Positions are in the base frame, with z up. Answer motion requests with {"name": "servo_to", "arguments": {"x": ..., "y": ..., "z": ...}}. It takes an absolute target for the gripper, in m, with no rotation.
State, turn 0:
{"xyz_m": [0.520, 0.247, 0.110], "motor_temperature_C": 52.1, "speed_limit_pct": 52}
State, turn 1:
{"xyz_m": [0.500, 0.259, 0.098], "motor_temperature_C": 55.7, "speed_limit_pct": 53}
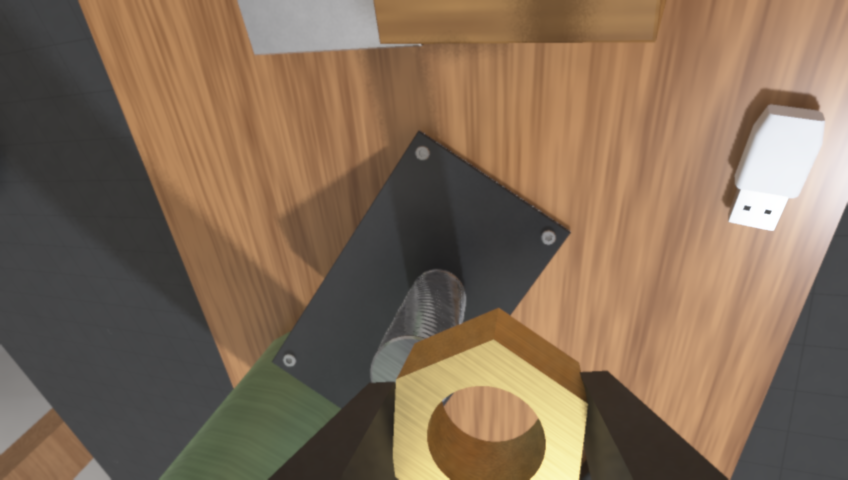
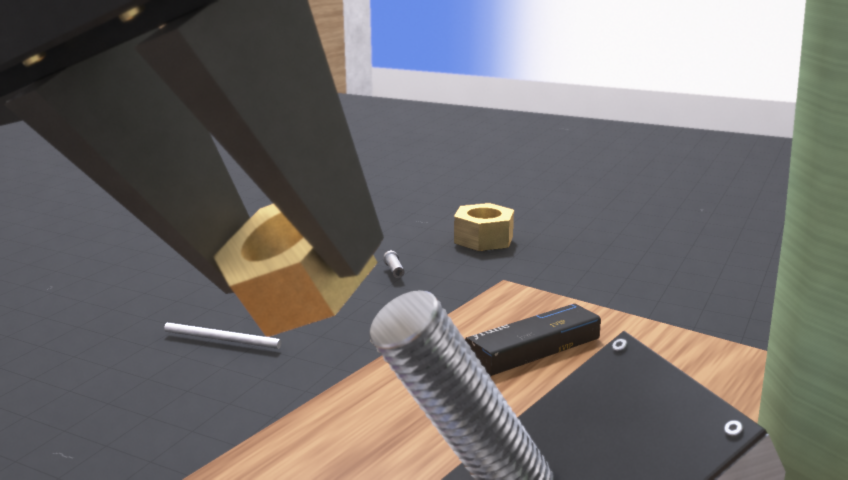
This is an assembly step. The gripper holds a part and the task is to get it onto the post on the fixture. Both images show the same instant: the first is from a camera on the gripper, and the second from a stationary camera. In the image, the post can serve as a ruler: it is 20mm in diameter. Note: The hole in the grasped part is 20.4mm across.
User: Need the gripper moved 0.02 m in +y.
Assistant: {"name": "servo_to", "arguments": {"x": 0.500, "y": 0.279, "z": 0.098}}
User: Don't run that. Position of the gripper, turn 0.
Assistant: [0.520, 0.247, 0.110]
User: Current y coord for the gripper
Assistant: 0.259 m
